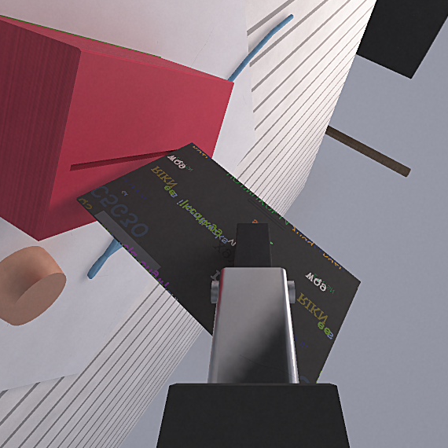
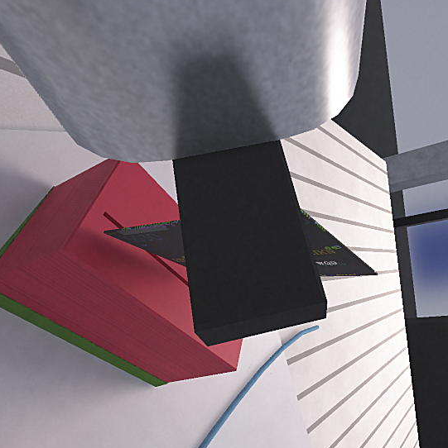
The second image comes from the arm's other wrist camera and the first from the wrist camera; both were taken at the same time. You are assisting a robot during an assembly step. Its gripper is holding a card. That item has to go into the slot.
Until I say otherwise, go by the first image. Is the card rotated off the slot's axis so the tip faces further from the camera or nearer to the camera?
nearer
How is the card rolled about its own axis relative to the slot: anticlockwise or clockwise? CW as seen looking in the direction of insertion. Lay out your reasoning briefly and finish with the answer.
Across its tip, its midline runs from [80, 196] to [189, 143]
Matched to the slot, that would run from [87, 177] to [182, 158]
So it's rolled about 18° anticlockwise
=> anticlockwise
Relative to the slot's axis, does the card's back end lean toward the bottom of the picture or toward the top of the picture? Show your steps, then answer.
Tip at [143, 166]
50 mm back along its center line: [246, 258]
If it were straight, that would be at [264, 223]
The difference has a component of 40.4 px toward the bottom of the picture
At about 3.15 px/mm, that's 40.4 / 3.15 = 12.8 mm
Its back end leans asin(12.8 / 50) = 15° that way, so its tip points toward the top of the picture
=> down
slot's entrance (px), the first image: [133, 158]
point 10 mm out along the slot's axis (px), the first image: [154, 168]
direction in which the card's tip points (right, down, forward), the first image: [-0.76, -0.60, 0.26]
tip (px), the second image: [165, 257]
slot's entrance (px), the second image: [157, 258]
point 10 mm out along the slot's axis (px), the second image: [175, 252]
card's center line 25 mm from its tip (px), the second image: [206, 255]
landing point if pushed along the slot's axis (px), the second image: [157, 260]
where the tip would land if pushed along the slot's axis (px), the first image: [132, 161]
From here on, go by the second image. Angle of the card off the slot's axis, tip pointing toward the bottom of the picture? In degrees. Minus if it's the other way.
-9
